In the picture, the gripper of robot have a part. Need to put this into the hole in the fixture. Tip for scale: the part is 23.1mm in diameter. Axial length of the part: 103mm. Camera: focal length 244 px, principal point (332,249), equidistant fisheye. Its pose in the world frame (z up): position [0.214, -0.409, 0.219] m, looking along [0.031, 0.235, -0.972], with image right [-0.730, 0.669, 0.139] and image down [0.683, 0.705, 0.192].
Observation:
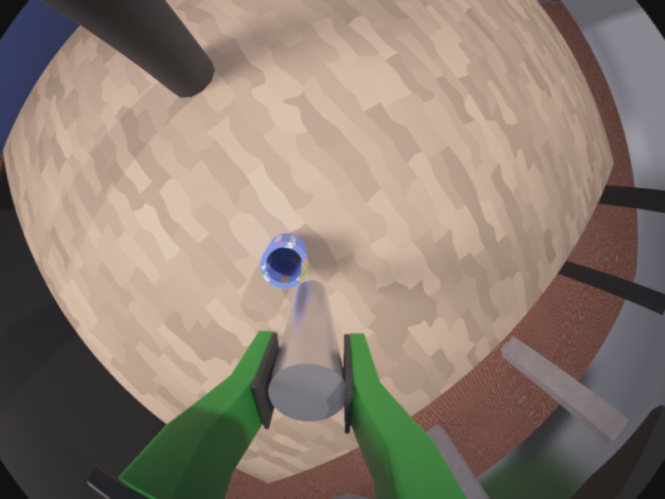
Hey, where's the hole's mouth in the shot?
(284,265)

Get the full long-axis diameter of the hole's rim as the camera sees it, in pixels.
37

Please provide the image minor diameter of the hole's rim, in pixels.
36

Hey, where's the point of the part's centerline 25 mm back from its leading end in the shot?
(310,308)

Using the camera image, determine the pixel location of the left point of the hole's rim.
(265,265)

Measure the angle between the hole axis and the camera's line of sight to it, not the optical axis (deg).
15

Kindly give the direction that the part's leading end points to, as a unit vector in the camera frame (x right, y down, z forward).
[-0.07, -0.10, 0.99]

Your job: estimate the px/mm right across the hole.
1.4

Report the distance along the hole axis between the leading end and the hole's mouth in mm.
Hard to tell at this size: roughly 8 to 26 mm. A closer look would help.

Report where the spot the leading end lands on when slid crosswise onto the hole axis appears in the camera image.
(282,272)

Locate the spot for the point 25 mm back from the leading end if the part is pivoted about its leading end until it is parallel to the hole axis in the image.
(313,312)

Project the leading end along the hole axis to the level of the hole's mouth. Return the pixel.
(310,288)

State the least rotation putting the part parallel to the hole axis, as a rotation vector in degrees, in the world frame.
[-7, 1, 0]

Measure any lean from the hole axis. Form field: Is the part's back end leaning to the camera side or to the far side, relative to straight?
The back end leans 5° to the camera side.

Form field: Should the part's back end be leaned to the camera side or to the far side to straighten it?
The back end should be leaned 5° to the far side.

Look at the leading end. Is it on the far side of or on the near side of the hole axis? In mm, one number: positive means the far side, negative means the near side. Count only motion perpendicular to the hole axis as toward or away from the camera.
17

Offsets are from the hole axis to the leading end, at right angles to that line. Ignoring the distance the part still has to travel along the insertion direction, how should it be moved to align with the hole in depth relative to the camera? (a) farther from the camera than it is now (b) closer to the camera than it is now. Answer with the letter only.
b

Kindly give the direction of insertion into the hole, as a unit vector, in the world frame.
[0.00, 0.00, -1.00]

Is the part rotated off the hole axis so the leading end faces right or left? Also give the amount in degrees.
4° right

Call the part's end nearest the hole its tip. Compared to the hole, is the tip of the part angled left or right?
Right.

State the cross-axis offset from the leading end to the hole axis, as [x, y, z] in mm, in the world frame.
[1.3, -25.7, 0.0]
